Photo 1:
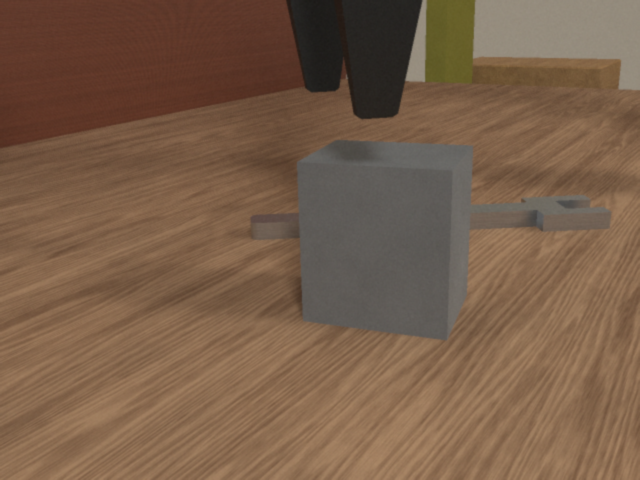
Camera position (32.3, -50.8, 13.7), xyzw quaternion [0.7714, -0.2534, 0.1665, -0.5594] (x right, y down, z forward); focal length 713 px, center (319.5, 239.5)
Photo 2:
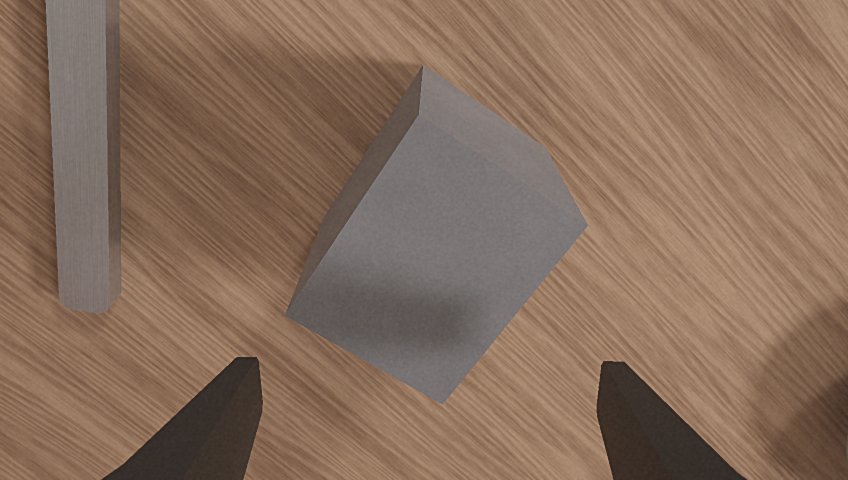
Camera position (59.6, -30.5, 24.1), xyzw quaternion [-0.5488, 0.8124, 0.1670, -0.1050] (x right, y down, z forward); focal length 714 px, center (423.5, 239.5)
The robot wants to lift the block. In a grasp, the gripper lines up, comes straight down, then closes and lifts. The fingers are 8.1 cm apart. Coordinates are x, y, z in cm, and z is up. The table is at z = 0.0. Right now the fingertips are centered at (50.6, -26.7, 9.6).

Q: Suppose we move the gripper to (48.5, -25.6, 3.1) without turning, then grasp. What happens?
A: It slips out as the fingers close.

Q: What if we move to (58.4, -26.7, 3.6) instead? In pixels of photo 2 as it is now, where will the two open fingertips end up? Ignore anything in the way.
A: (181, 39) and (471, 41)

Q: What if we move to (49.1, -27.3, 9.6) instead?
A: (310, 422) and (639, 426)

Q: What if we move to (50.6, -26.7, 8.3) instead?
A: (272, 353) and (588, 356)

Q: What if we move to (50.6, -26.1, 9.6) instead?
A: (235, 390) and (571, 394)

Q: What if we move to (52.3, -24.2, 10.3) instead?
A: (121, 375) and (475, 379)

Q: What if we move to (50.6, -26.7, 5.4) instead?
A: (293, 299) and (568, 302)

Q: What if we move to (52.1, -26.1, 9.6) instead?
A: (204, 337) and (551, 341)
